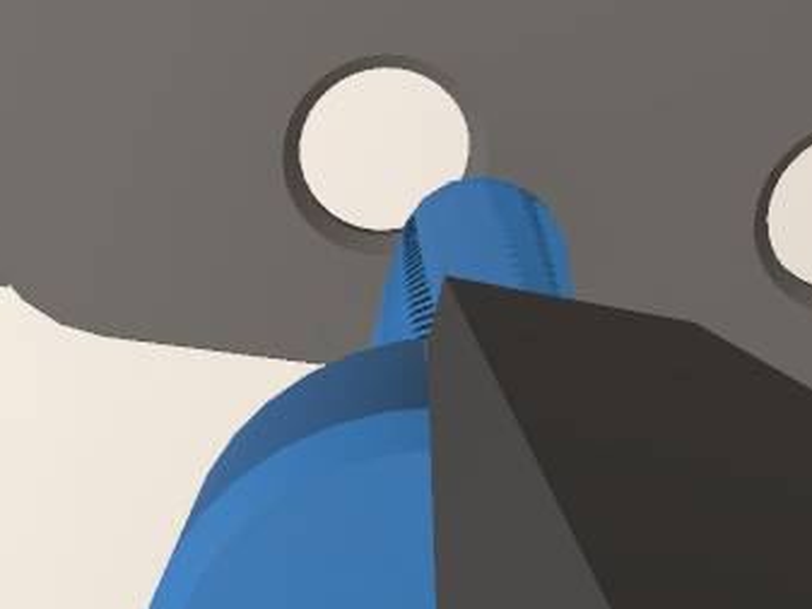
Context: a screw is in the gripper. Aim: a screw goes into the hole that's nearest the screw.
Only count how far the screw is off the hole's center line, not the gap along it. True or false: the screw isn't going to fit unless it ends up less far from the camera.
True
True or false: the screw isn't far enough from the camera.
False
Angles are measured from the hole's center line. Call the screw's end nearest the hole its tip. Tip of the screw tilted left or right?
Right
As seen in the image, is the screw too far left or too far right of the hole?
Too far right
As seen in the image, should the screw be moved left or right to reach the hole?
Left
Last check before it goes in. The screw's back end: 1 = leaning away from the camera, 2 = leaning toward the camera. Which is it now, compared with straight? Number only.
2
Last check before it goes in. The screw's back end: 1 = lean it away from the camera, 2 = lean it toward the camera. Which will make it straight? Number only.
1
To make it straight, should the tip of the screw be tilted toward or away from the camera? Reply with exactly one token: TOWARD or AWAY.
TOWARD
